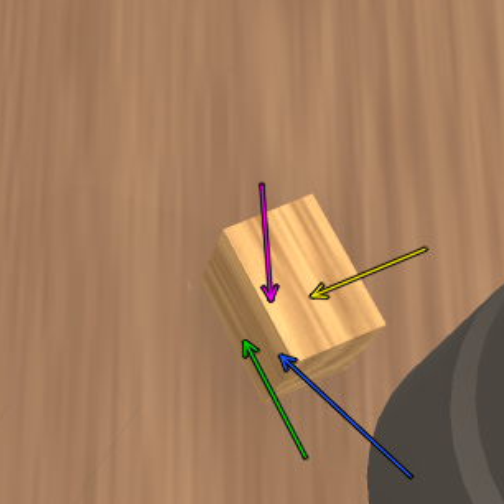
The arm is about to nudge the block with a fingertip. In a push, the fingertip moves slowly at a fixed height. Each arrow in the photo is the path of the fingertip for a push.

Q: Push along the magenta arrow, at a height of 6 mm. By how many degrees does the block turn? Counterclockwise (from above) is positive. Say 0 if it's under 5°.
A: 0
